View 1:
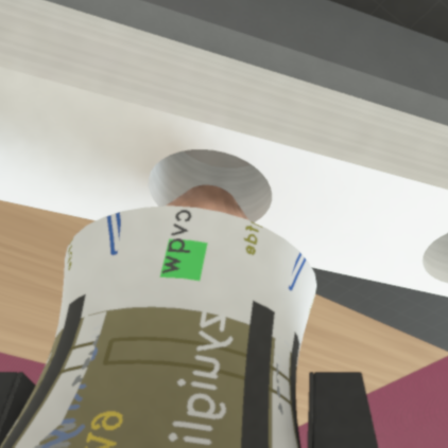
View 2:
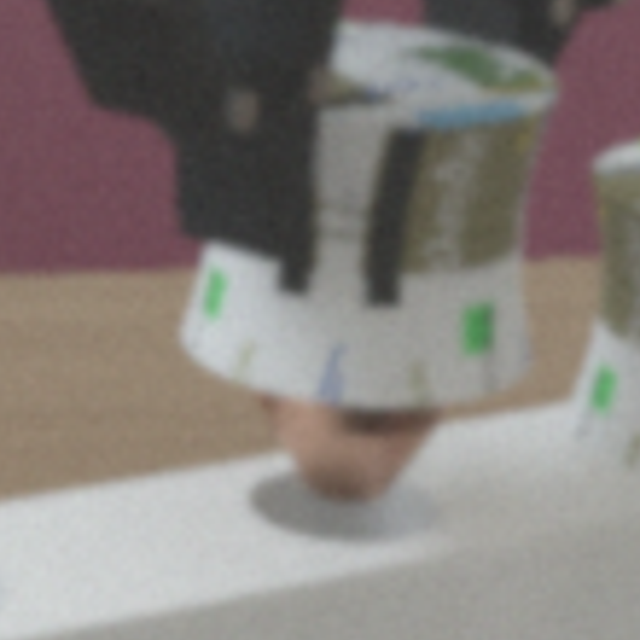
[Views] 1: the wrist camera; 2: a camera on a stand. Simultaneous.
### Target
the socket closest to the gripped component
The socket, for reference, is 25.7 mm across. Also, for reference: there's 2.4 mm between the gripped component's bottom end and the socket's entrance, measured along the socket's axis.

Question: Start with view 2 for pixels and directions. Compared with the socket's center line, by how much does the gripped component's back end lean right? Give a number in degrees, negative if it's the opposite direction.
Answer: 0
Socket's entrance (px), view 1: [211, 193]
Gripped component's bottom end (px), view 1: [210, 201]
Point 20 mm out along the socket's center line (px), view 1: [195, 273]
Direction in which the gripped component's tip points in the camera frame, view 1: [0.00, -0.76, 0.65]
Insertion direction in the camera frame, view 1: [0.00, -0.76, 0.66]
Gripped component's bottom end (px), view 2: [346, 488]
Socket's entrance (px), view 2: [345, 504]
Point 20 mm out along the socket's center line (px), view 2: [357, 361]
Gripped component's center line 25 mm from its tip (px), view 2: [360, 306]
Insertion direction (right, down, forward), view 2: [-0.08, 0.92, 0.39]
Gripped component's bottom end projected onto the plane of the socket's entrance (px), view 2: [344, 505]
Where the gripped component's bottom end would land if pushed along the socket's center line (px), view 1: [211, 193]
